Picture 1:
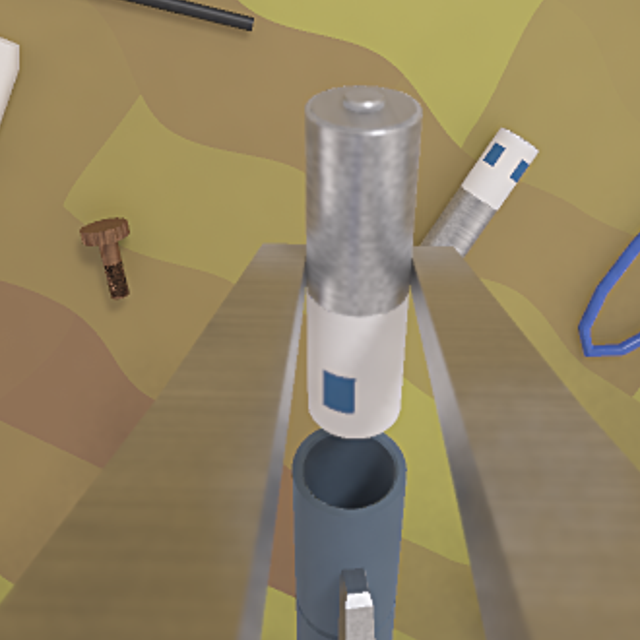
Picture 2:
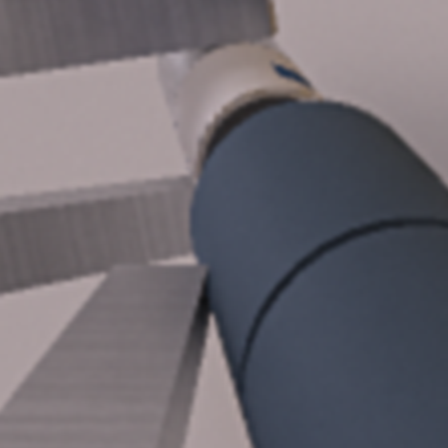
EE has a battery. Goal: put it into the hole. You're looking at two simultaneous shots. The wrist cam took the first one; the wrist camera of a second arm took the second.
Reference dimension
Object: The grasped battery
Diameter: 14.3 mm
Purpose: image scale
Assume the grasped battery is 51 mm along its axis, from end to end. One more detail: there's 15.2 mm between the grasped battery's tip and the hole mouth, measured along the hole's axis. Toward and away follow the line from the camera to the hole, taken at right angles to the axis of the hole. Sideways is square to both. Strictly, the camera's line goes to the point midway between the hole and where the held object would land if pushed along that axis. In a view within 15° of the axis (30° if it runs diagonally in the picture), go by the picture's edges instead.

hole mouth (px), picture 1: (349, 466)
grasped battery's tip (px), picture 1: (354, 403)
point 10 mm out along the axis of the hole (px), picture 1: (350, 424)
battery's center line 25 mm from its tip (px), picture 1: (358, 273)
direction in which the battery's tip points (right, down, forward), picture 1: [-0.01, 0.86, 0.50]
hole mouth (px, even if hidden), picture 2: (311, 219)
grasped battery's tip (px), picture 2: (275, 168)
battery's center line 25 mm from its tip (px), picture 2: (241, 109)
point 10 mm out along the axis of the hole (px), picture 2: (292, 187)
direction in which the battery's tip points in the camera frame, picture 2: [0.18, 0.24, -0.95]
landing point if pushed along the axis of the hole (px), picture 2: (302, 216)
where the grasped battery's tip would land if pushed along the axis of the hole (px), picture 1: (352, 469)
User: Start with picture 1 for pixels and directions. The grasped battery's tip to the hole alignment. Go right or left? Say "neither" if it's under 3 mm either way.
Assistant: neither
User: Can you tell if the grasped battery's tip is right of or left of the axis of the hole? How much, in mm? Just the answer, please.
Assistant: 0.4 mm right
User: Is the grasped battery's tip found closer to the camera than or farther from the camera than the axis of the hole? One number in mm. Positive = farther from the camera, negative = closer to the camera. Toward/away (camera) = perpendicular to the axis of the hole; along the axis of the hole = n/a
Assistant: -0.6
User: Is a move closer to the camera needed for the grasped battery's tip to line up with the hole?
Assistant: no
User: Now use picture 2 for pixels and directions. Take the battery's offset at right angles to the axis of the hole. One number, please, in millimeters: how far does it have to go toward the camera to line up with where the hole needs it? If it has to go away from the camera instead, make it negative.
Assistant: -0.6 mm
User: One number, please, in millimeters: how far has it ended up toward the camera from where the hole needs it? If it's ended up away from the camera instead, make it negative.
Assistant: +0.6 mm
